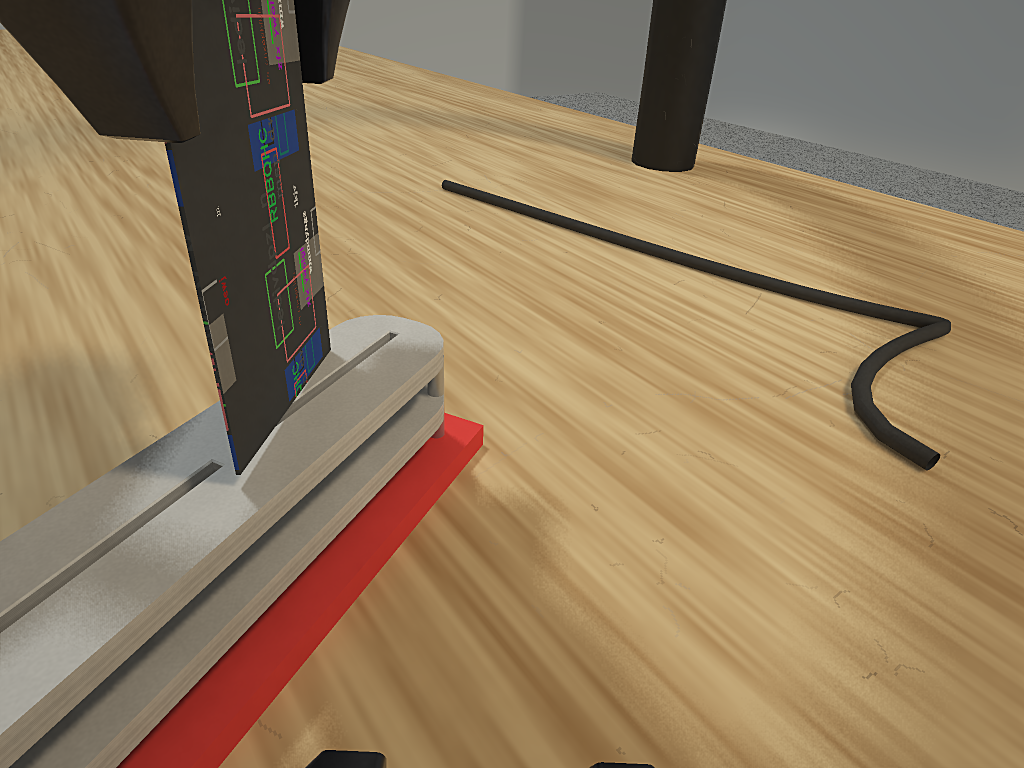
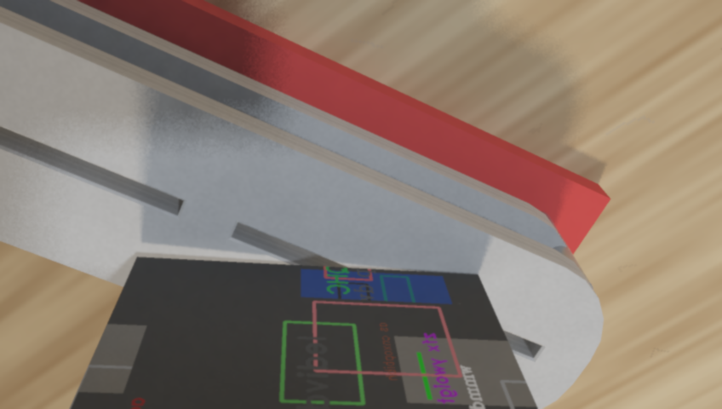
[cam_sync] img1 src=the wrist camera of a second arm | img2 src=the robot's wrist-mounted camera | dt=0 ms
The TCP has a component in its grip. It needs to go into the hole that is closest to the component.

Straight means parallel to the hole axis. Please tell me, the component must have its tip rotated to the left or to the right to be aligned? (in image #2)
To the right.
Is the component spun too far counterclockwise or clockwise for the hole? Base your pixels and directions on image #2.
Counterclockwise
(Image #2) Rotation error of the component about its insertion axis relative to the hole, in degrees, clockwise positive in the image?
-20
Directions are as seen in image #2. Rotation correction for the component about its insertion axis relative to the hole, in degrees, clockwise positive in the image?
+20
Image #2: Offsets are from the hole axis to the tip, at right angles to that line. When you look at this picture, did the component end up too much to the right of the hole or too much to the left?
left
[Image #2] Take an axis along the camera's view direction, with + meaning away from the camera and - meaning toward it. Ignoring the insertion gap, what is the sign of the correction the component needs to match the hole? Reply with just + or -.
+
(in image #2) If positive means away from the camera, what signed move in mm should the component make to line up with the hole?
+6.4 mm
